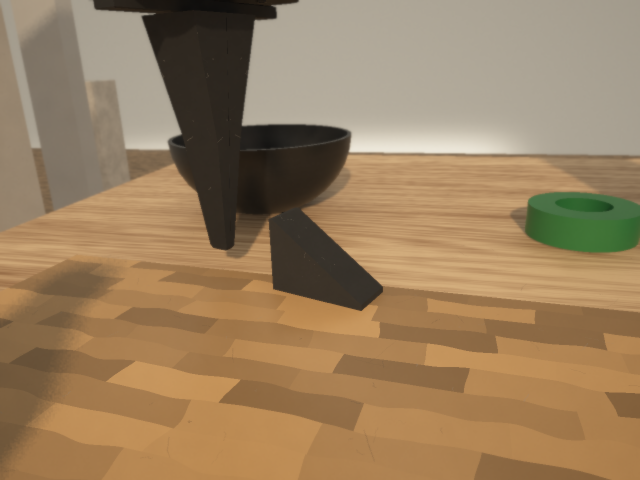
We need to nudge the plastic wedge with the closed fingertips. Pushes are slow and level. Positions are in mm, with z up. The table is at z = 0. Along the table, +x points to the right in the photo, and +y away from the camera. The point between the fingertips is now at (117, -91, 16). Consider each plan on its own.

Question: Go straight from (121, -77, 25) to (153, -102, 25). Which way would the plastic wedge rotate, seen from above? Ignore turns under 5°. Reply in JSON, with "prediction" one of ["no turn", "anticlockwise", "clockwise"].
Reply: {"prediction": "no turn"}

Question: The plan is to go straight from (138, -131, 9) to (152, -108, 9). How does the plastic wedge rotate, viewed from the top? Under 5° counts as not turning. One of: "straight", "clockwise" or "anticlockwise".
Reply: clockwise

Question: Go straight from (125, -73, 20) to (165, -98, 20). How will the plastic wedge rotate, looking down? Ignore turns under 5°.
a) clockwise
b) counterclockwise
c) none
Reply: a

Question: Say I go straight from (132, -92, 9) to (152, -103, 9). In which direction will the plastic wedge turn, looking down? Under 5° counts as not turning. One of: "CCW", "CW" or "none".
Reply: none

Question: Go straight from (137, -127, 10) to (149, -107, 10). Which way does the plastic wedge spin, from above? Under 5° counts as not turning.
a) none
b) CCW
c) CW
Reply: c

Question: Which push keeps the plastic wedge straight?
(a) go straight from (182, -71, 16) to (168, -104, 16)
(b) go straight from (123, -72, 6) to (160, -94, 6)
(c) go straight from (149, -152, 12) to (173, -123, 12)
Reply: (a)

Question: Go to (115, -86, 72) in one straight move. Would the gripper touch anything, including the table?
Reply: No

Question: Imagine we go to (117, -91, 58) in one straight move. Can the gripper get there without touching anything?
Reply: Yes.

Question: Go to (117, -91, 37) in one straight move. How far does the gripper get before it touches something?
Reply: All the way
